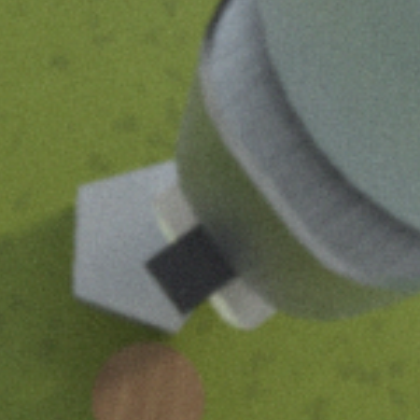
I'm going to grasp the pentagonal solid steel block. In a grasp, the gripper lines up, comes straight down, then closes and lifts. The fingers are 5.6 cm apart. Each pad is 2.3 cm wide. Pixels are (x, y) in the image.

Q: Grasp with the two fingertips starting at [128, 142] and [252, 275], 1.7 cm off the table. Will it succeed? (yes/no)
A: yes
